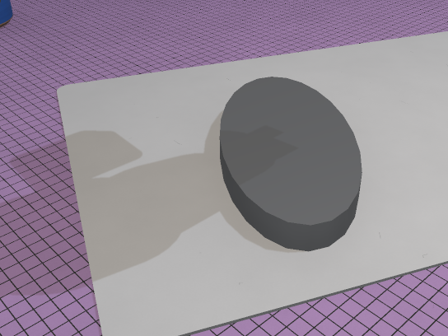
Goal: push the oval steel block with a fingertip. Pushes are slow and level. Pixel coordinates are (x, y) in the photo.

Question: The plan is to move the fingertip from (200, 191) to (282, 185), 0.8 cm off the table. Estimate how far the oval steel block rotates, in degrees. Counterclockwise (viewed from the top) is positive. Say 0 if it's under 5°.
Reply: 21
